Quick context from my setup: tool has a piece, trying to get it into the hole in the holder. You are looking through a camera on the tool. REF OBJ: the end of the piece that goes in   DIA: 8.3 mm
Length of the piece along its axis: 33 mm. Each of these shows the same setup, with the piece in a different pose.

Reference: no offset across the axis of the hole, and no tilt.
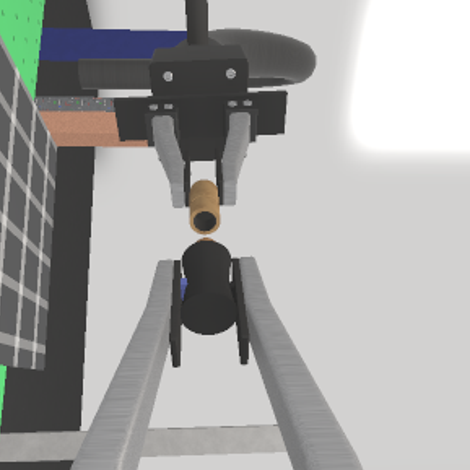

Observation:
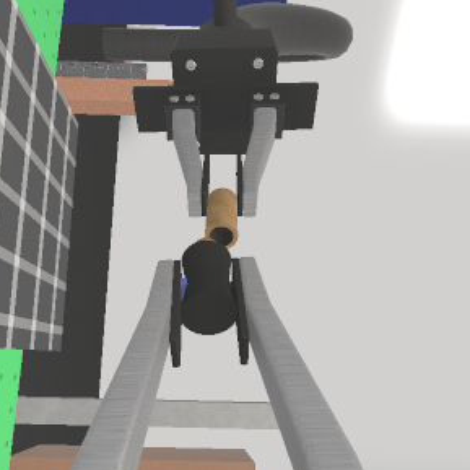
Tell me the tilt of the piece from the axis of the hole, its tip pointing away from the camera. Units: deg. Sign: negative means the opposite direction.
4
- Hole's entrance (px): (221, 236)
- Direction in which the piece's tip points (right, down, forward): [-0.01, -0.63, 0.77]

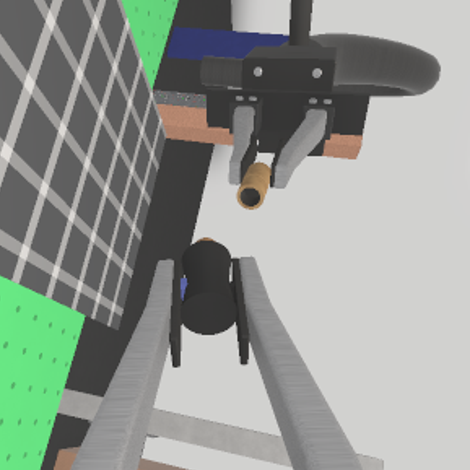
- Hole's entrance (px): (250, 197)
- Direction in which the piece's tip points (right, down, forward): [-0.01, -0.63, 0.77]

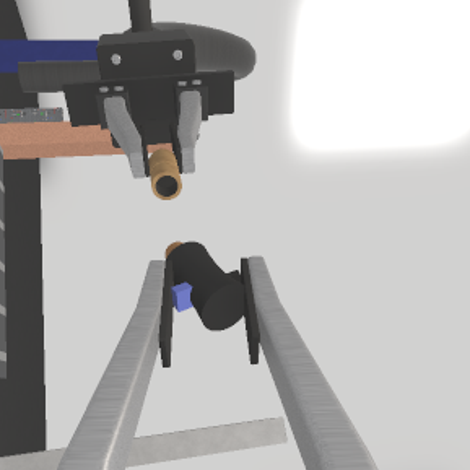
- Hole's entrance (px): (166, 186)
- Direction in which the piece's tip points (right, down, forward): [-0.48, -0.53, 0.70]

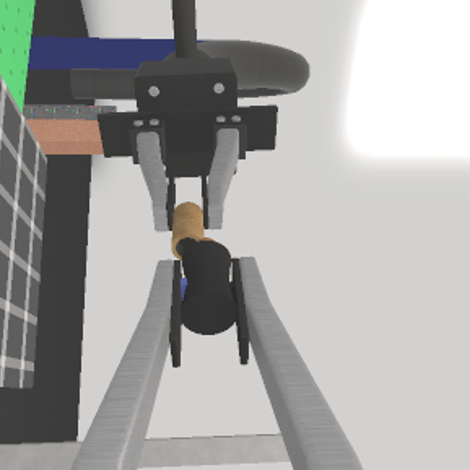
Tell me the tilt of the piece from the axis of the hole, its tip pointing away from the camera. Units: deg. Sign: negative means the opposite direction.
-1
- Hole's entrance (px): (188, 248)
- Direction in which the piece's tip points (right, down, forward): [-0.01, -0.63, 0.77]

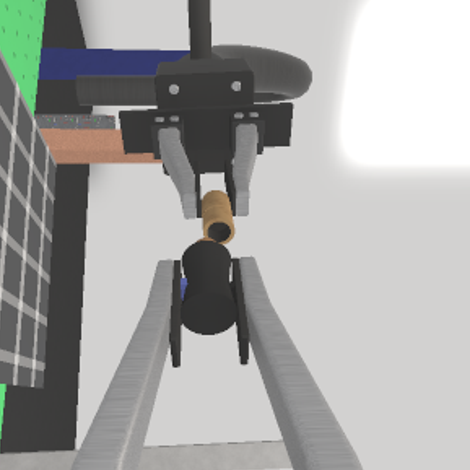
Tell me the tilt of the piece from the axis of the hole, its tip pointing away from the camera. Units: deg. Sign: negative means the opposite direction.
-2
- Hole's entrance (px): (219, 232)
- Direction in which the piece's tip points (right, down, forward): [-0.01, -0.63, 0.77]

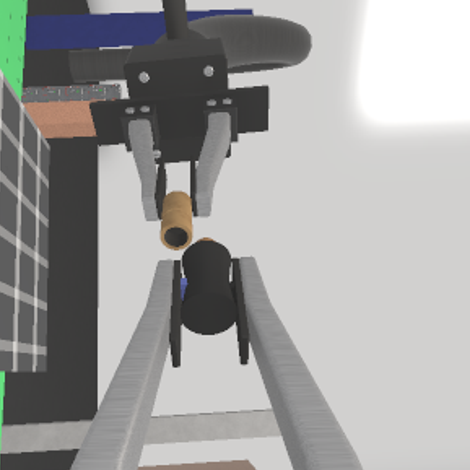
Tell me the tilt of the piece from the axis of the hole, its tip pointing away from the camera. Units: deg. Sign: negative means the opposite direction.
2
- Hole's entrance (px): (176, 237)
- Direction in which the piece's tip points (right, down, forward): [-0.01, -0.63, 0.77]

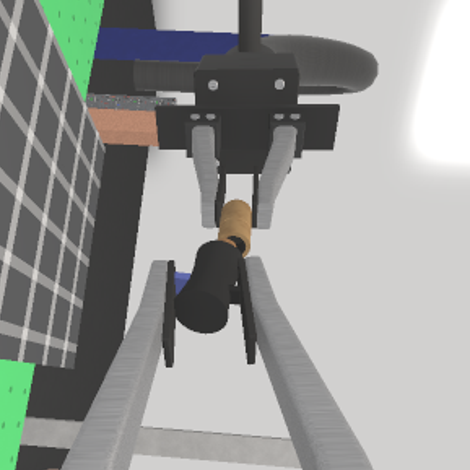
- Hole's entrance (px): (233, 246)
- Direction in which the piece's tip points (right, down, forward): [0.26, -0.61, 0.75]
